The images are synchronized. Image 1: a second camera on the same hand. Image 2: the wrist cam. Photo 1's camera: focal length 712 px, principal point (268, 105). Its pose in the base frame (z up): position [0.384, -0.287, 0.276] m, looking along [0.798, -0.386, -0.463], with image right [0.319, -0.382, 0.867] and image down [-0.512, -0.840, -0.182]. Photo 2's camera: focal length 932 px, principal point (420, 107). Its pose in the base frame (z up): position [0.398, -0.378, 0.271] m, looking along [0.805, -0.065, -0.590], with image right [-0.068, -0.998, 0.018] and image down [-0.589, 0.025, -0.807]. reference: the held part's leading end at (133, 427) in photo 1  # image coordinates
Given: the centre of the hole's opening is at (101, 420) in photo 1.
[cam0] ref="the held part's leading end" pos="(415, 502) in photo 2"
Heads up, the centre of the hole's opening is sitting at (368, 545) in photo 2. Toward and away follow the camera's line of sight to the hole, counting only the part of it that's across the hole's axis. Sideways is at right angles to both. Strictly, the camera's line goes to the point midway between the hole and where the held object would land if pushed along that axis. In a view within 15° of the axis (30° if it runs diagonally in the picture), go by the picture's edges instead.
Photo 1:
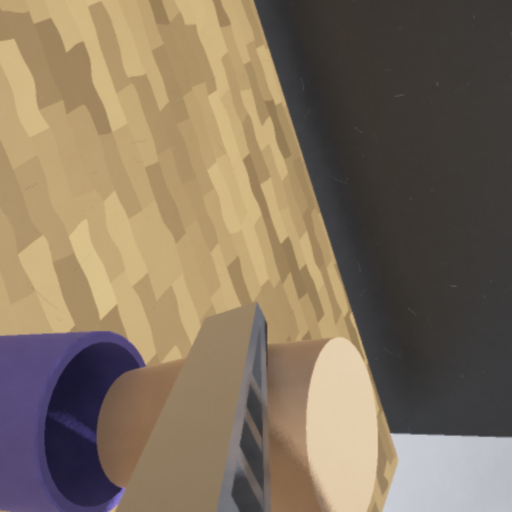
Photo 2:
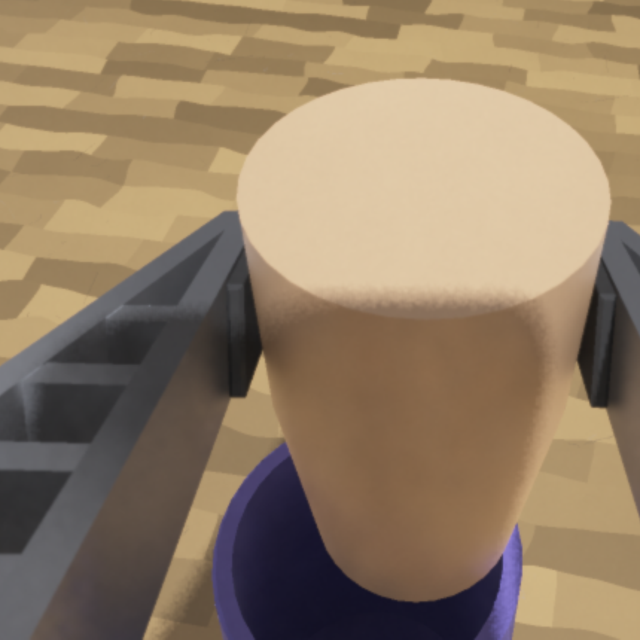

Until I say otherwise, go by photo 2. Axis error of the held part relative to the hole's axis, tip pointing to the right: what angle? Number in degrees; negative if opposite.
0

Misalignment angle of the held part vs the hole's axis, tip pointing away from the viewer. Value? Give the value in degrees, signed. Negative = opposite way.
-1

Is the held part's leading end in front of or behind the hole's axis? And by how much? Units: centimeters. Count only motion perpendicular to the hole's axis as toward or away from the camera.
Behind, 0.29 cm

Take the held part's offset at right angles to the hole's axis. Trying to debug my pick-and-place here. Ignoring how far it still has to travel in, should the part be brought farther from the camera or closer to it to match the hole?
Closer
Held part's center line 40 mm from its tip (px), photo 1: (319, 429)
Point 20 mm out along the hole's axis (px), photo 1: (186, 423)
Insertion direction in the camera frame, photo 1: [-0.87, 0.18, 0.46]
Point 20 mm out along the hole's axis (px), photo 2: (365, 433)
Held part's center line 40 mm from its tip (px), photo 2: (422, 224)
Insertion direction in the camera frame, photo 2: [-0.02, 0.81, 0.59]
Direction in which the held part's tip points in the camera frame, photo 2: [-0.02, 0.82, 0.57]
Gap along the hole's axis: 0.33 cm
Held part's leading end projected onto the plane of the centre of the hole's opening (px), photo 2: (415, 519)
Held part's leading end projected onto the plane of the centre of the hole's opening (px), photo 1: (120, 426)

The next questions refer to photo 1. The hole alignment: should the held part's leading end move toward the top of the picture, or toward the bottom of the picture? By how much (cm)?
Up, 0.09 cm

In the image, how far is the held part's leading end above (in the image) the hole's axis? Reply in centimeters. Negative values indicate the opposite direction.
-0.09

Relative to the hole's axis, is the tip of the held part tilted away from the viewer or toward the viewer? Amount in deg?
Toward, 1 deg
